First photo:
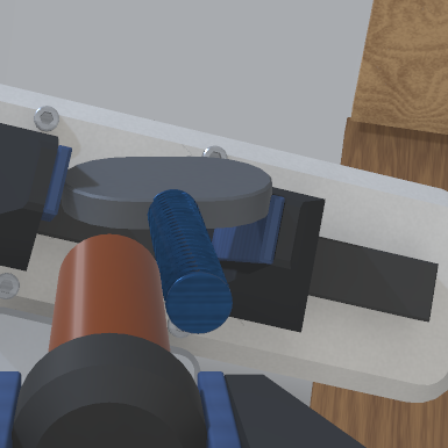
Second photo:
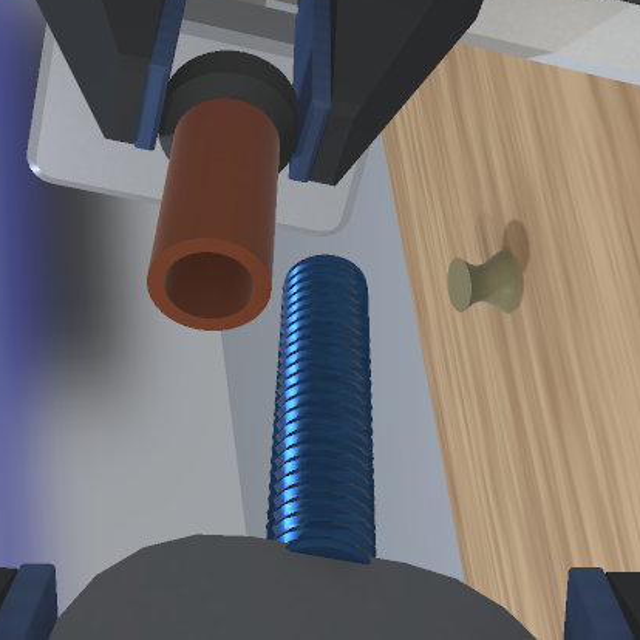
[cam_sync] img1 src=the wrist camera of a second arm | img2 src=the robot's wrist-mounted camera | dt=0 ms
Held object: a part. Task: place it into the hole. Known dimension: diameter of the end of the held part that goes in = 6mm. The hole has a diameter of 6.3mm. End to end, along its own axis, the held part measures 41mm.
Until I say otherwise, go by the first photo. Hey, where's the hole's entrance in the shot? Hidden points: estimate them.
x=109, y=281

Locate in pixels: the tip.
x=199, y=304

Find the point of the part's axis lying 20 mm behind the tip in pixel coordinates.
x=176, y=223

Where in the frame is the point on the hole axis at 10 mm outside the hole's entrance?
x=109, y=235

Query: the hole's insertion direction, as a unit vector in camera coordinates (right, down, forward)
[0.00, 0.27, -0.96]

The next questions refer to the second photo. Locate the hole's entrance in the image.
x=209, y=286

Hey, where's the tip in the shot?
x=325, y=285

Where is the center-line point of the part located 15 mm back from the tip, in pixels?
x=322, y=451

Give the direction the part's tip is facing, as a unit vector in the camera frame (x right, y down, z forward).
[0.01, -0.60, 0.80]

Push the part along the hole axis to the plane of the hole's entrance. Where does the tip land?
x=325, y=283

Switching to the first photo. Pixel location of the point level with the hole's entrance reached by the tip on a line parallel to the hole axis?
x=199, y=305

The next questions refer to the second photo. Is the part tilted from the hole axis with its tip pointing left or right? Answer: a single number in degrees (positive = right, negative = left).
0.9

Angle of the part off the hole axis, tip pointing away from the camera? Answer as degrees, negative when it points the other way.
1.9

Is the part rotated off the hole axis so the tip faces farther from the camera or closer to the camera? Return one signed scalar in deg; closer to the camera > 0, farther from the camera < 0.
-1.9

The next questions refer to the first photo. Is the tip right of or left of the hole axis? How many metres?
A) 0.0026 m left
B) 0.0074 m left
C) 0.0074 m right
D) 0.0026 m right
C

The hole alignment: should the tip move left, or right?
Left

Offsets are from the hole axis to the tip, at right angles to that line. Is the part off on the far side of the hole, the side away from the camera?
Yes

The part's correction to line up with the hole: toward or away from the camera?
Toward
